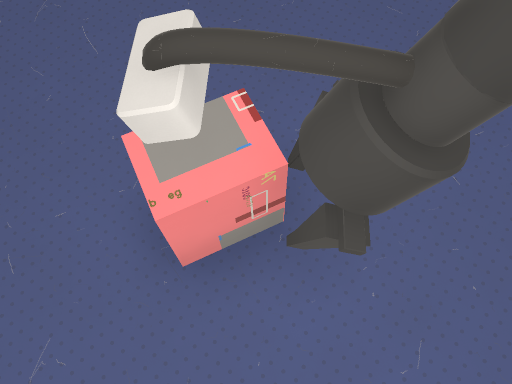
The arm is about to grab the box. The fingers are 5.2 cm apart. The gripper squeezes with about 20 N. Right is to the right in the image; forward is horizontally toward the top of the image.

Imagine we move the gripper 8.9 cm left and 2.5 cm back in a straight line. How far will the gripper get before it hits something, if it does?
About 1.6 cm
